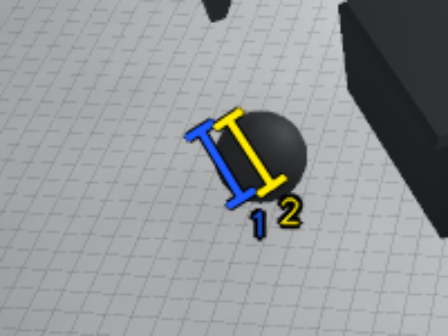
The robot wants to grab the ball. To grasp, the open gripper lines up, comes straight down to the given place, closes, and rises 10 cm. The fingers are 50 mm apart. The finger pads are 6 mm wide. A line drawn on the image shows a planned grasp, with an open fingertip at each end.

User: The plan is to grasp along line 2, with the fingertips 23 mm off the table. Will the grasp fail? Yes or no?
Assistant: No
